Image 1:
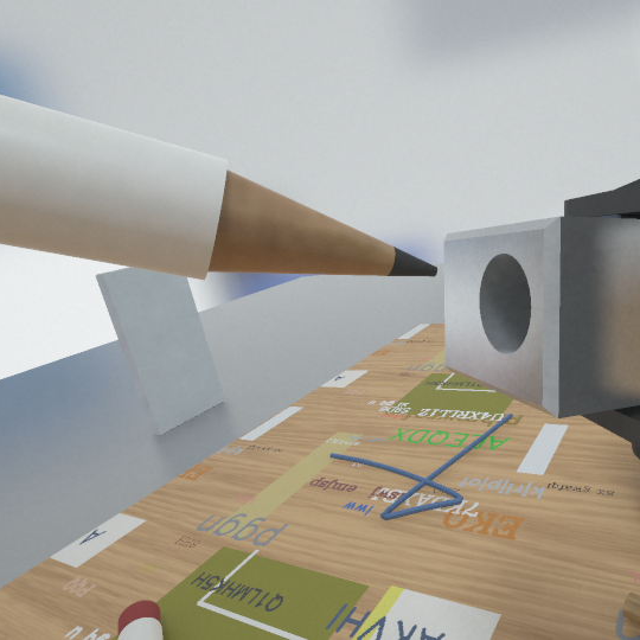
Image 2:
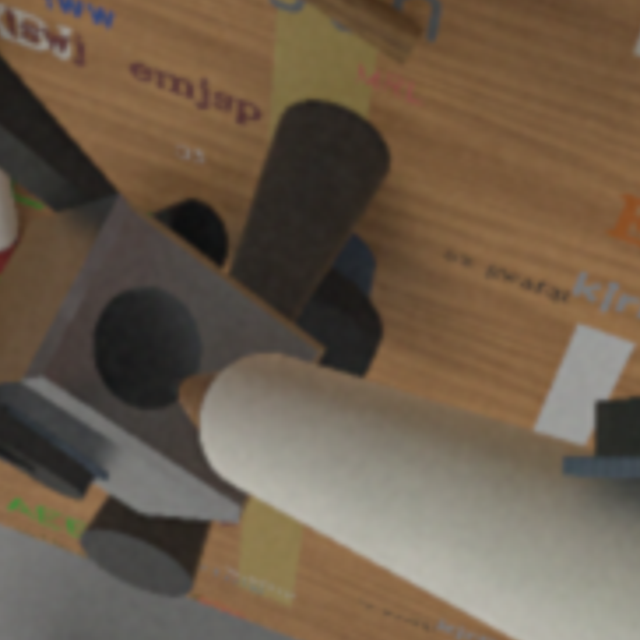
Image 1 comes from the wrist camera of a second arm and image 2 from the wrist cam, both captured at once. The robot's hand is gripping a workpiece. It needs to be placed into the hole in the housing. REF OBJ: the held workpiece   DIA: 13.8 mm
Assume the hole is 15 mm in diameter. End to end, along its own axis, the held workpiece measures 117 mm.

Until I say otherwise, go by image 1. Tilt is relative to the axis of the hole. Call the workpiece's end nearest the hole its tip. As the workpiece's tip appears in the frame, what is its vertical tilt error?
Tip tilted down
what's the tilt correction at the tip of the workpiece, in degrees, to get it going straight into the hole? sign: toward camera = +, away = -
+4°
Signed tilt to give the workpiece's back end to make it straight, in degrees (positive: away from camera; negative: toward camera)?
+4°
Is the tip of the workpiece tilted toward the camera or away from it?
away
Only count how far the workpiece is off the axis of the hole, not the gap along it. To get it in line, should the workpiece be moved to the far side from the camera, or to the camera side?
To the camera side, 1 mm.
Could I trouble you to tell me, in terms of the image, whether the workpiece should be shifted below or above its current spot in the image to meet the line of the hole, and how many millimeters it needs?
Below, 5 mm
